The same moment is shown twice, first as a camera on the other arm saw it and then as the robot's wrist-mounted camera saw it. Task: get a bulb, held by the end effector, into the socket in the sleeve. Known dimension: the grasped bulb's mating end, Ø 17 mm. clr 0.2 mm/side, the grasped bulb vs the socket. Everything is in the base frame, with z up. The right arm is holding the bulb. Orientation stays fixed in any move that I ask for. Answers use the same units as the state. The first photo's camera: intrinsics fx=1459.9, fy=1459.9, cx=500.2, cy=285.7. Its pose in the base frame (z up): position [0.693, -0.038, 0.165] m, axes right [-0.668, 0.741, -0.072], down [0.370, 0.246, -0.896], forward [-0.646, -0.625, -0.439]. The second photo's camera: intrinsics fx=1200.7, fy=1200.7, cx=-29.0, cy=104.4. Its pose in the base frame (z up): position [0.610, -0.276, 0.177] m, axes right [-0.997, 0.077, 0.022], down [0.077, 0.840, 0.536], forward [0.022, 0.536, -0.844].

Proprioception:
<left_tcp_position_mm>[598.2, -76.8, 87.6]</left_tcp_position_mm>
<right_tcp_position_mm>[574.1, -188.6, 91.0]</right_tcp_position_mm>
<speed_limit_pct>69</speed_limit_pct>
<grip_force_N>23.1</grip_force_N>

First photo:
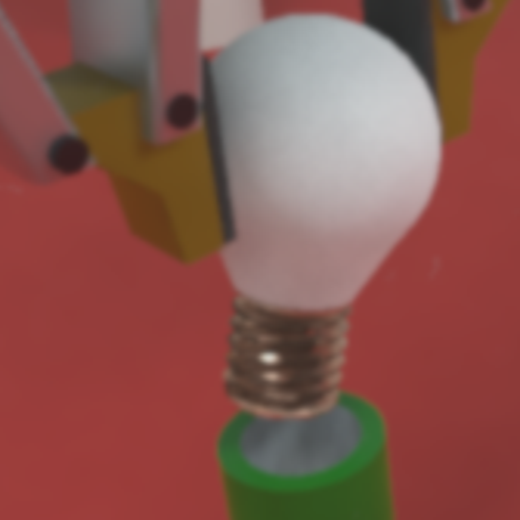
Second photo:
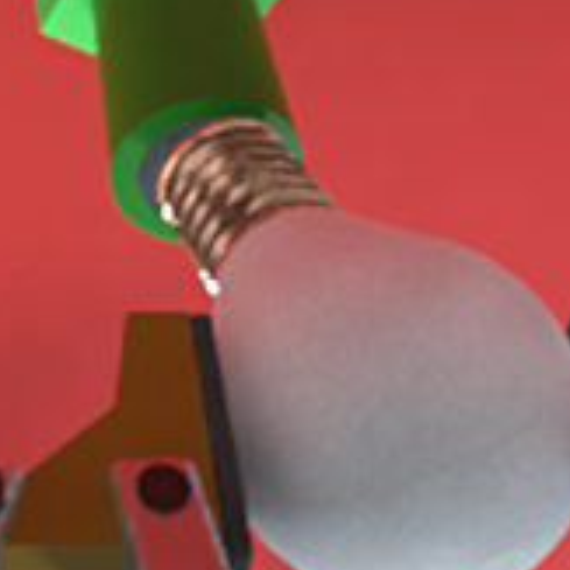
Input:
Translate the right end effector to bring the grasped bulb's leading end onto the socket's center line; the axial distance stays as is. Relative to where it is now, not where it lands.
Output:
[0.6, 4.5, -0.4]
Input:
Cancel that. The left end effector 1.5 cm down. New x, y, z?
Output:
[598.2, -76.8, 72.6]
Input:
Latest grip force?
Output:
23.1 N
